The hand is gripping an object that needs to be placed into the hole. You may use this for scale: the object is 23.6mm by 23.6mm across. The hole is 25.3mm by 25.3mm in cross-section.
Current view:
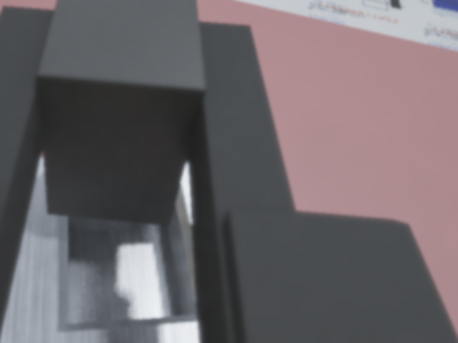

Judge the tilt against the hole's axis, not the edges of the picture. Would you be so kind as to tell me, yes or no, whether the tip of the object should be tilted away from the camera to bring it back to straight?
No

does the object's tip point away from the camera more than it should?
yes

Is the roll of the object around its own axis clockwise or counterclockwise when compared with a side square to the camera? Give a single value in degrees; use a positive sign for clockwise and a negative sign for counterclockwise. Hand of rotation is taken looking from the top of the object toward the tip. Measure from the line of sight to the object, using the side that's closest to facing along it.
-0.5

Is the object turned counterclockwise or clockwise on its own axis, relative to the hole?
Clockwise

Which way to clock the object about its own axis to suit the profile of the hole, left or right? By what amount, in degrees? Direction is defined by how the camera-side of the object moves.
8.5 degrees right

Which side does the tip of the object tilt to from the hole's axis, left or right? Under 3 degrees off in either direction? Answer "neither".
neither

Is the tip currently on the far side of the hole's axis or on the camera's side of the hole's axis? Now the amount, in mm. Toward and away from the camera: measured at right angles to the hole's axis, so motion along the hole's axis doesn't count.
10.3 mm to the far side

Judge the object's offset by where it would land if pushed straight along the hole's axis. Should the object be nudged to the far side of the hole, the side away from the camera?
No

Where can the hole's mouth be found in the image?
(127, 248)

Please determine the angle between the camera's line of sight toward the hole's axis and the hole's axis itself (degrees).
25.8

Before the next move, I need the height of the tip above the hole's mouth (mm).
13.6

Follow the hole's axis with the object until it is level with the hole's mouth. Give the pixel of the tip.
(109, 201)
